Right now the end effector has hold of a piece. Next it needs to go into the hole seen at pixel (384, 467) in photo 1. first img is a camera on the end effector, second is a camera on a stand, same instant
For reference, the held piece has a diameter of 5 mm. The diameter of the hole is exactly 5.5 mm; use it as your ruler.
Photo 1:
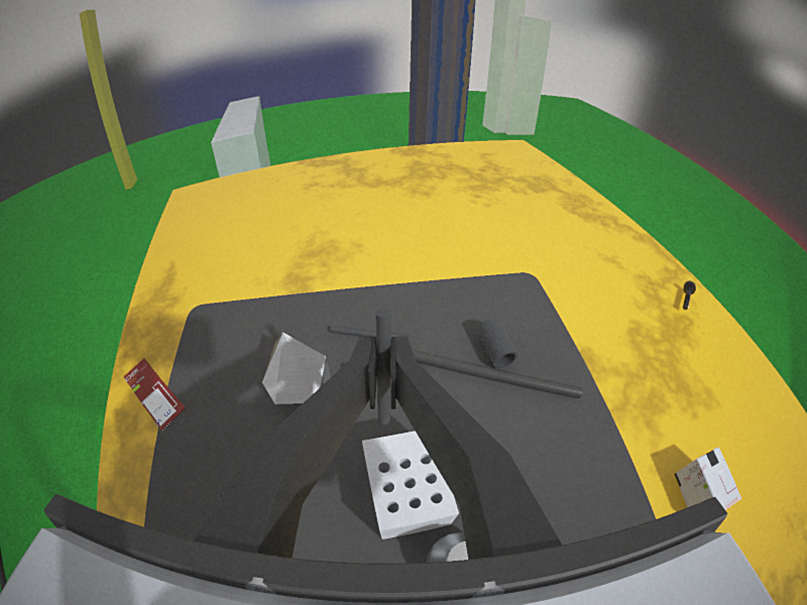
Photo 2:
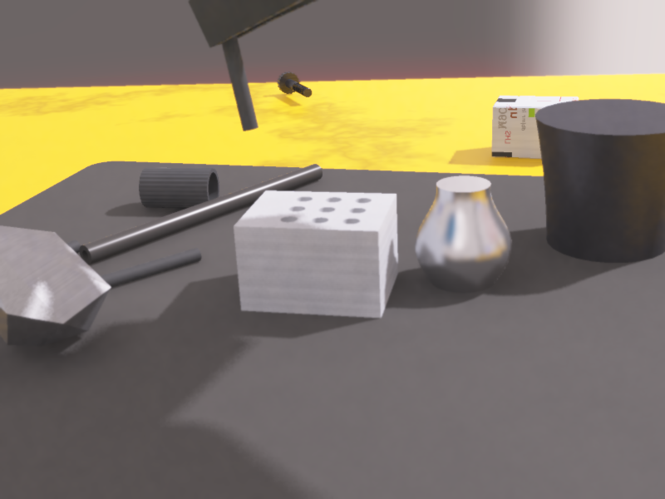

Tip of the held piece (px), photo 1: (383, 419)
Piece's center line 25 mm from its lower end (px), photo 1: (383, 378)
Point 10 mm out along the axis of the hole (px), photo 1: (383, 460)
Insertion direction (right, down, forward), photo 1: [-0.02, 0.71, 0.71]
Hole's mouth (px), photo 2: (289, 219)
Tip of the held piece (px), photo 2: (250, 129)
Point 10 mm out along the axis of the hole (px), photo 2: (286, 188)
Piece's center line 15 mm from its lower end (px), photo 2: (239, 81)
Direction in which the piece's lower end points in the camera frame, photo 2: [0.21, 0.94, 0.27]
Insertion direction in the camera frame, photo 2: [0.05, 0.93, 0.37]
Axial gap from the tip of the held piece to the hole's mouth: 28.1 mm
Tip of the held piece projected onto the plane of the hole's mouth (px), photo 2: (257, 215)
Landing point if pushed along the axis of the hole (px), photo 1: (385, 445)
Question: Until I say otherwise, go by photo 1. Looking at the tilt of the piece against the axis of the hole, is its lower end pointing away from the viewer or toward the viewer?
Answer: Toward
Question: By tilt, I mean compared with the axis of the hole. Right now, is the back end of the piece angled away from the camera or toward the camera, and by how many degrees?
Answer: Away from the camera, 10.9 degrees
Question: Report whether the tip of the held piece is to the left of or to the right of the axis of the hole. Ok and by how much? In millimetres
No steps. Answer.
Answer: Right, 1.5 mm
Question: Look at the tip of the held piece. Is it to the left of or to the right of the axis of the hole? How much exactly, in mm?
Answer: Right, 1.5 mm
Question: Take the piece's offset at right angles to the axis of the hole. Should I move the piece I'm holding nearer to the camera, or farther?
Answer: I should move it nearer.
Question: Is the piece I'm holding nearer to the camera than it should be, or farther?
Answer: It's farther than it should be.
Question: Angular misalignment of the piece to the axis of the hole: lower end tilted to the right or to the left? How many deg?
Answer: Left, 2.0°
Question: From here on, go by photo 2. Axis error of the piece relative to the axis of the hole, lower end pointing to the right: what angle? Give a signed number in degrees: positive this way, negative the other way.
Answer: 9.0
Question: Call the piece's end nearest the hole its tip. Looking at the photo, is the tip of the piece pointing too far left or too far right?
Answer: It's pointing too far right.
